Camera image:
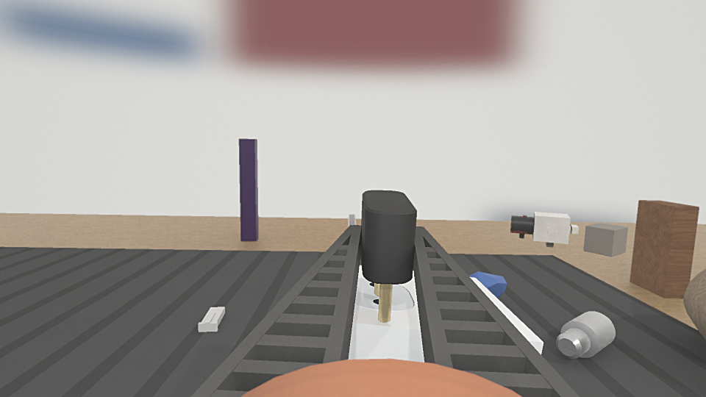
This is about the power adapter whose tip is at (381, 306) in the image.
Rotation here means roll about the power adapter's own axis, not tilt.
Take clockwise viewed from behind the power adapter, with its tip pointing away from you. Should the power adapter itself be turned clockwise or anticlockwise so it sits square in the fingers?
Clockwise
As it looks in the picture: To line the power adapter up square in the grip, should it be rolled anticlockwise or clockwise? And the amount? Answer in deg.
6° clockwise
